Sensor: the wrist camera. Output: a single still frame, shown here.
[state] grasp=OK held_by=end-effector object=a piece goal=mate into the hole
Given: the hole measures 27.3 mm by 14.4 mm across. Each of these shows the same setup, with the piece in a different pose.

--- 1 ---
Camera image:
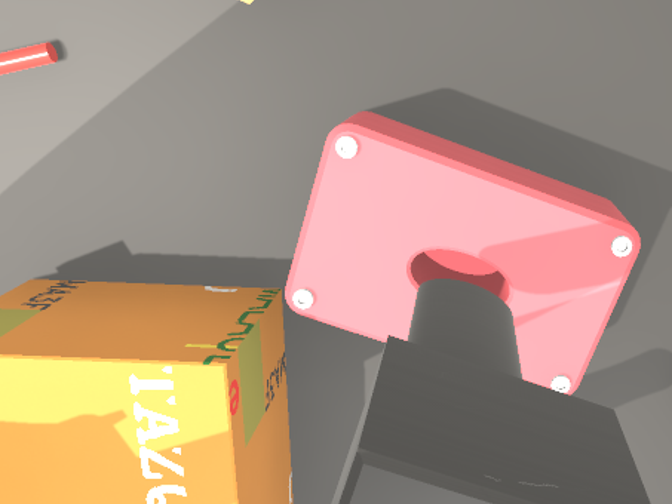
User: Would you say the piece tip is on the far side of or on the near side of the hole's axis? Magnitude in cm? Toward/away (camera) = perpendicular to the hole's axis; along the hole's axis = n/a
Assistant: near side, 0.02 cm
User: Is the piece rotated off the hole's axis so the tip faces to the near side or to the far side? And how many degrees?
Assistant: 0 degrees
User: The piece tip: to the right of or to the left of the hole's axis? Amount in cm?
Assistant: right, 0.14 cm

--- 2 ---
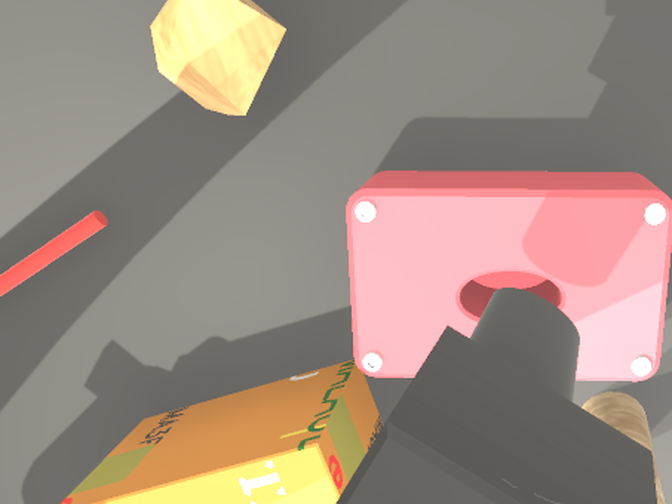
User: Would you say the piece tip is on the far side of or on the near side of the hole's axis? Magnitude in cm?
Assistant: near side, 0.08 cm
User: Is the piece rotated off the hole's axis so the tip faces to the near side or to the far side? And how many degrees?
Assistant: far side, 1 degree
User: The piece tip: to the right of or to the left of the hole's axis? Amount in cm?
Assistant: right, 0.58 cm

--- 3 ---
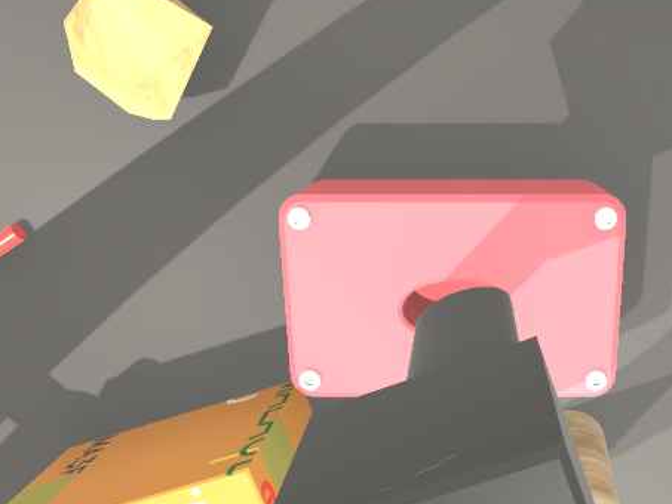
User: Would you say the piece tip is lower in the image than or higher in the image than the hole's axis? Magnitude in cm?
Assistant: higher, 0.15 cm
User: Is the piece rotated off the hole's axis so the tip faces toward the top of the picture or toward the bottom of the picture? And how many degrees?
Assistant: up, 2 degrees
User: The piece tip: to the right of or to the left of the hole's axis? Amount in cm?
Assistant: right, 0.17 cm

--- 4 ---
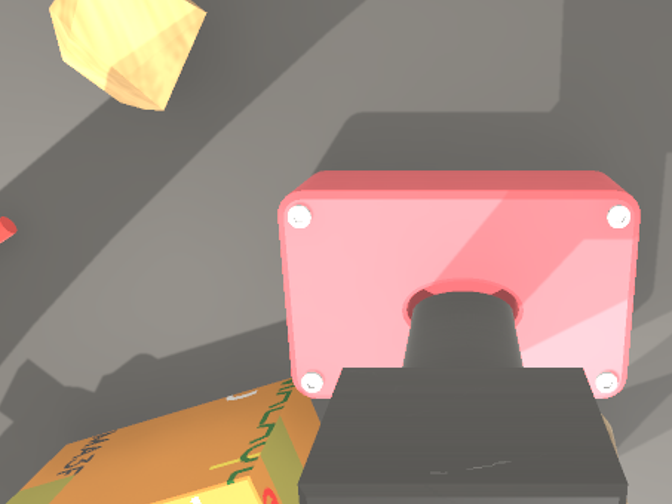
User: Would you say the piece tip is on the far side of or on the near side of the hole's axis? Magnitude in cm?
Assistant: 0.00 cm
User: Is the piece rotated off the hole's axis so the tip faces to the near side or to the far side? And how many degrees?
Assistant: 0 degrees
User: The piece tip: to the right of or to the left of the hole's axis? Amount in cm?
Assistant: 0.00 cm

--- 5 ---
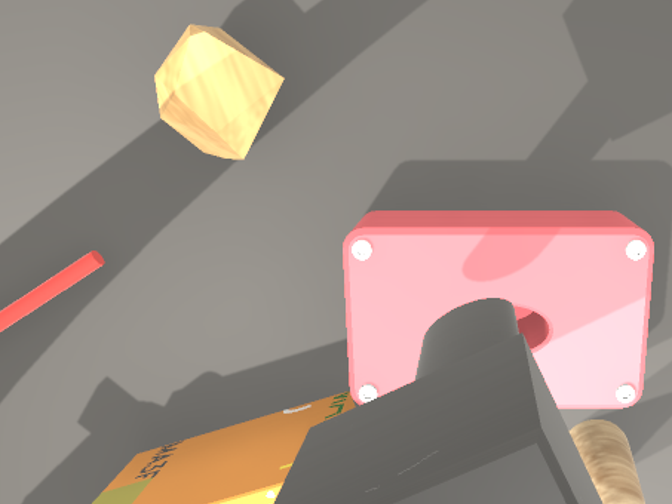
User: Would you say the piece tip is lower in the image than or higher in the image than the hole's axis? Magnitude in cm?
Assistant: higher, 0.92 cm
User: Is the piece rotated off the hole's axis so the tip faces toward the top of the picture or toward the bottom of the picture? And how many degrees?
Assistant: up, 1 degree
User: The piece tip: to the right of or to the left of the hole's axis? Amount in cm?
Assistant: left, 0.92 cm
